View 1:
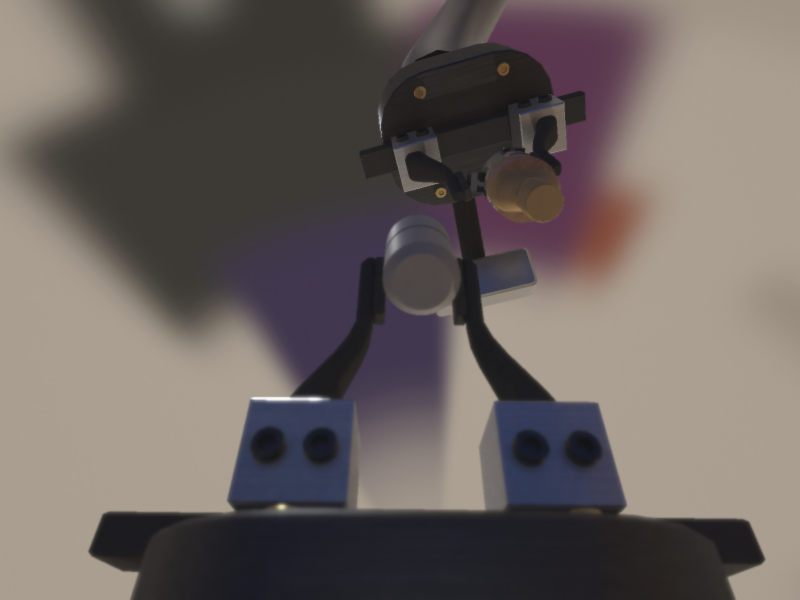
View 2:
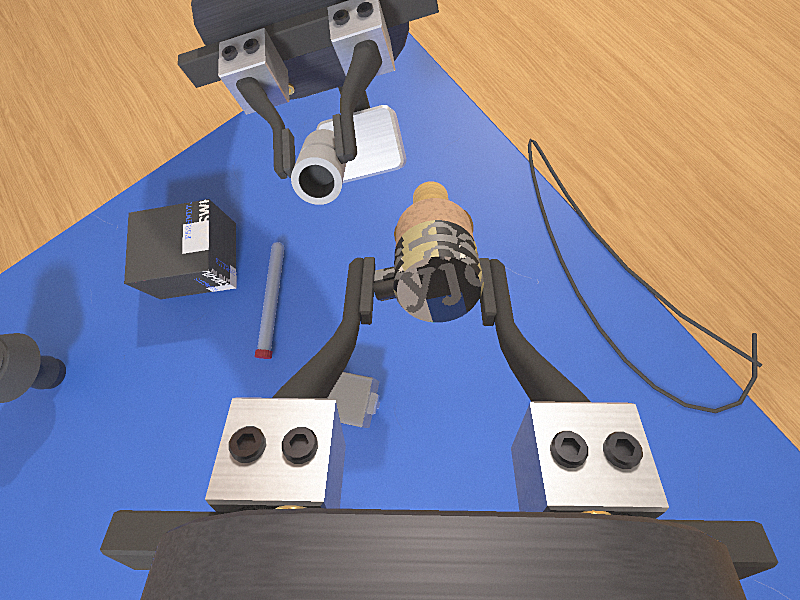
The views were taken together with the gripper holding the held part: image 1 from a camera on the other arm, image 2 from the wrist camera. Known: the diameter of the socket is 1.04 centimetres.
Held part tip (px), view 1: [544, 203]
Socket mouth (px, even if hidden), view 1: [417, 246]
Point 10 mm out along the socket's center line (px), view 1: [416, 235]
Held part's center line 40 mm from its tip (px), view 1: [509, 180]
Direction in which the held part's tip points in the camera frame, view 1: [0.01, 0.38, -0.93]
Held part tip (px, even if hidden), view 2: [430, 196]
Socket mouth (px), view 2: [316, 181]
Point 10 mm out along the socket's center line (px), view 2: [312, 197]
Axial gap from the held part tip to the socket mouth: 10.8 mm
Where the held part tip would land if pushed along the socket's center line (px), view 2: [428, 180]
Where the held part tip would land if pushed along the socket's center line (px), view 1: [557, 212]
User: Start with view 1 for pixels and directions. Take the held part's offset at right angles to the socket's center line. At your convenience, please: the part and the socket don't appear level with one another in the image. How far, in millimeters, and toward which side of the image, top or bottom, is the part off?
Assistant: Toward the top, 8.1 mm
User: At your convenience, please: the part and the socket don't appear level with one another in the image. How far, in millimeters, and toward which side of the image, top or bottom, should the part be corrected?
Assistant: Toward the bottom, 8.1 mm
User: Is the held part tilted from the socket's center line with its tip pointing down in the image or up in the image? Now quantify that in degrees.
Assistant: 0°
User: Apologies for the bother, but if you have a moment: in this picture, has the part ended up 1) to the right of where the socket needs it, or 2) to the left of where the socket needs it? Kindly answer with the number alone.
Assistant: 1
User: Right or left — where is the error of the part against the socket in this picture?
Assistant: Right
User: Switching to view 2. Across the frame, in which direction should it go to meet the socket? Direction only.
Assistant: left
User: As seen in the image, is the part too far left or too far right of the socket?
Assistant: Too far right
